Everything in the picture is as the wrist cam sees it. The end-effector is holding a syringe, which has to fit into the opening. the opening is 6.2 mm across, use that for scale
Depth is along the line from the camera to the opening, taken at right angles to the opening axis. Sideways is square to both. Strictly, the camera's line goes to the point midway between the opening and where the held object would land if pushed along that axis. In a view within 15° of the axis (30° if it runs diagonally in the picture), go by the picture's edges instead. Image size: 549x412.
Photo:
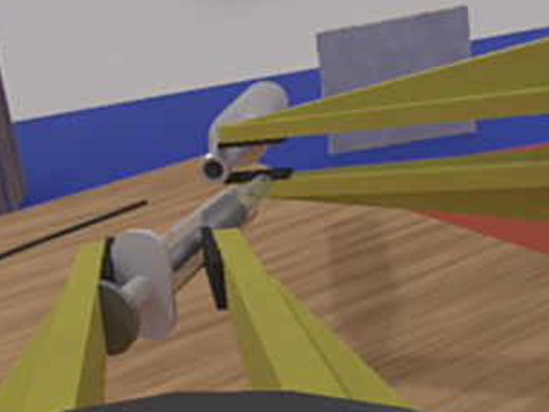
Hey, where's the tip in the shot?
(264, 183)
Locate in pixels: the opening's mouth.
(213, 170)
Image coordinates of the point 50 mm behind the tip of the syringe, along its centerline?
(198, 238)
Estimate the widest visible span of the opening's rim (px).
21 px
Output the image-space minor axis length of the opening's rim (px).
19 px
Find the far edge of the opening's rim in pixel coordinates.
(208, 178)
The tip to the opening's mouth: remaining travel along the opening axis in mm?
15 mm
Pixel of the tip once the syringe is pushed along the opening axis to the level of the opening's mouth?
(270, 170)
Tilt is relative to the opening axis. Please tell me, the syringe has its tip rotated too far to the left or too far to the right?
Too far to the right.
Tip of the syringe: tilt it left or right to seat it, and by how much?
Left by 8°
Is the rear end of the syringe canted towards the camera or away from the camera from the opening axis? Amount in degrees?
Away, 5 deg
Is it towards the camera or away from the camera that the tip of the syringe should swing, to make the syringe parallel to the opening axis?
Away
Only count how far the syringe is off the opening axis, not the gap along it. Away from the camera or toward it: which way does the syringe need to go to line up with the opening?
away
